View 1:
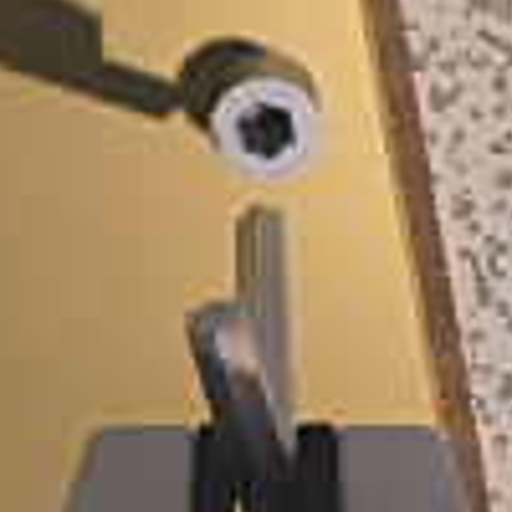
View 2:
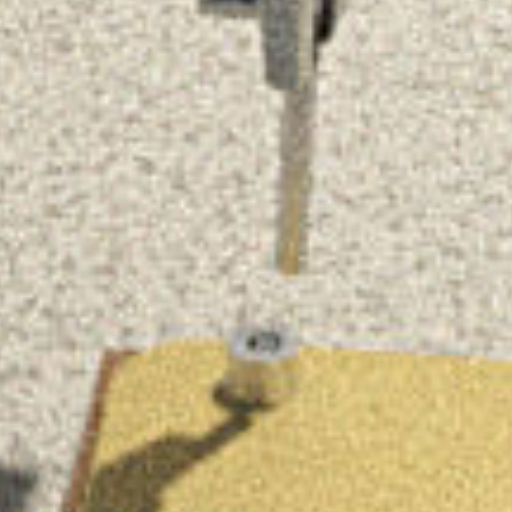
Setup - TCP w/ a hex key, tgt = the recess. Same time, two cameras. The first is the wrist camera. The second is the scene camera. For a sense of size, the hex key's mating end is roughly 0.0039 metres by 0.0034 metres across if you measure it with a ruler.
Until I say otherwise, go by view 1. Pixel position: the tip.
x=262, y=224

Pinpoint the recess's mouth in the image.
x=265, y=130

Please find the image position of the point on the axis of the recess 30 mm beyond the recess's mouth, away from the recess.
x=265, y=310

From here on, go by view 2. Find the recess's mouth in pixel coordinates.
x=263, y=341

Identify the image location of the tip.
x=290, y=270

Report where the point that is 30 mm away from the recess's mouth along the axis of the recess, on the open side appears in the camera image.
x=264, y=113

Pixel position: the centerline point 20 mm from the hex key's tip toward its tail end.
x=298, y=117

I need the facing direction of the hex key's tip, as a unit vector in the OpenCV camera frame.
[-0.01, 0.92, 0.40]

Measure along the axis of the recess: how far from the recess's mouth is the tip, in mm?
10.2 mm

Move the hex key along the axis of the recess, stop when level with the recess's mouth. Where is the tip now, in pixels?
x=289, y=347

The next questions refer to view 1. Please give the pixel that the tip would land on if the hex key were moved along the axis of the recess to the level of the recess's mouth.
x=262, y=169

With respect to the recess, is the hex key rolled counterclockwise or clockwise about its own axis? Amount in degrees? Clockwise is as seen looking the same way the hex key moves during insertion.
Counterclockwise, 4°

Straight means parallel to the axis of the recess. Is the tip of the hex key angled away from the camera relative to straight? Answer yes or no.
no

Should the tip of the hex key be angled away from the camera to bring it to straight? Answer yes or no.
yes

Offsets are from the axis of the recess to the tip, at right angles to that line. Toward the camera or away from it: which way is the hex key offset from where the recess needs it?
Away

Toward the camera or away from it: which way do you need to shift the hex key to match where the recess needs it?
Toward

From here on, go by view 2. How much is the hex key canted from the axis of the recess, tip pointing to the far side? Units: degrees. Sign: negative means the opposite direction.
0

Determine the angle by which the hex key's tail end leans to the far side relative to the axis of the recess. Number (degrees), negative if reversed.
0
